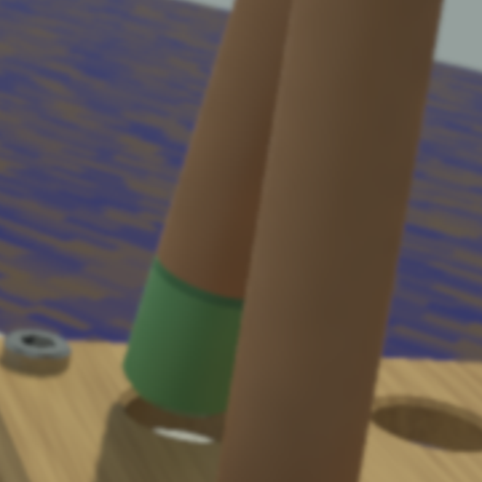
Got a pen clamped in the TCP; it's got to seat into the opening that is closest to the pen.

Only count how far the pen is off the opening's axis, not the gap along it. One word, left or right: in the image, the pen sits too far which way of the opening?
left
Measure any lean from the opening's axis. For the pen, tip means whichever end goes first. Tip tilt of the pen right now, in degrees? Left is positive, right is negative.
+8.1°
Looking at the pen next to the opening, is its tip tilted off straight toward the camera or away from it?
Its tip is tilted off away from the camera.
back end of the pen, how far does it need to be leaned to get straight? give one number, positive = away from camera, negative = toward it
+5.5°
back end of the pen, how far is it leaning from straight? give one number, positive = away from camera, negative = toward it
-5.5°
